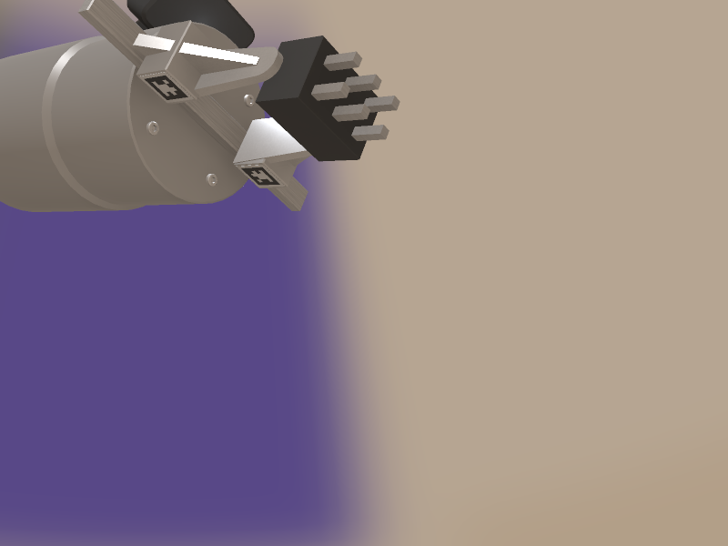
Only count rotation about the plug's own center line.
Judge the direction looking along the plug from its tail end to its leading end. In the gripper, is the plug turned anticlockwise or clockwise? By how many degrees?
Clockwise, 3°

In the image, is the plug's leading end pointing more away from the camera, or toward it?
Toward
